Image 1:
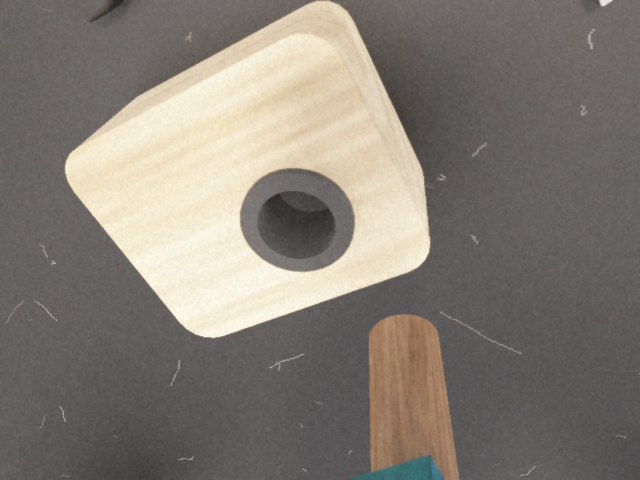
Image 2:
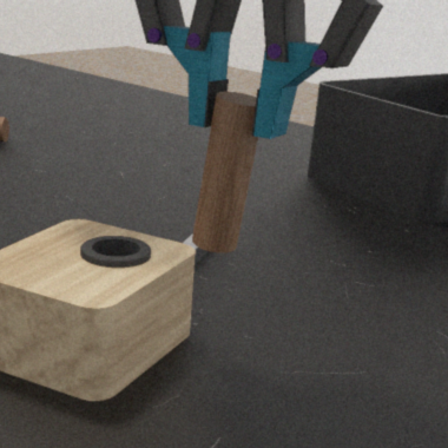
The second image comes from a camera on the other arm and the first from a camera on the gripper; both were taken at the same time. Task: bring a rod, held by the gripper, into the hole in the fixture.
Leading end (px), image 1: (403, 338)
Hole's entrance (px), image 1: (296, 226)
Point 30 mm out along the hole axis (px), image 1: (272, 309)
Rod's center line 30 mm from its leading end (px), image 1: (412, 451)
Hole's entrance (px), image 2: (115, 247)
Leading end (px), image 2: (214, 243)
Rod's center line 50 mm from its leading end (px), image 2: (239, 108)
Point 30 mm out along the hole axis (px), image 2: (117, 169)
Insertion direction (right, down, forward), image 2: [-0.06, 0.88, 0.47]
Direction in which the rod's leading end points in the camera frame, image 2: [-0.16, 0.85, 0.51]
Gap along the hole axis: 6.5 mm
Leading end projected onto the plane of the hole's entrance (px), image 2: (212, 259)
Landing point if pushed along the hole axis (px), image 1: (403, 321)

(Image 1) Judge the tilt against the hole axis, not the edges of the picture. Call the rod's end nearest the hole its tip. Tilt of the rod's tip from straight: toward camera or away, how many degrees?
Toward, 5.2°

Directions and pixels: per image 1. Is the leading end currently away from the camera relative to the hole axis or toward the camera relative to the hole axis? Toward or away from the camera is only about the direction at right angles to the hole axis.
Away

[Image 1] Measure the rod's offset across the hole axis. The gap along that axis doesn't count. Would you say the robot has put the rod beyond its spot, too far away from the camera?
Yes

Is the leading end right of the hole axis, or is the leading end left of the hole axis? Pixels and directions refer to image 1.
Right

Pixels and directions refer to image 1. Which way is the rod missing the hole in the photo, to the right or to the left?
It's missing it to the right.

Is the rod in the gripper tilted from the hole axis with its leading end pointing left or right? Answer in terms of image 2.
Left
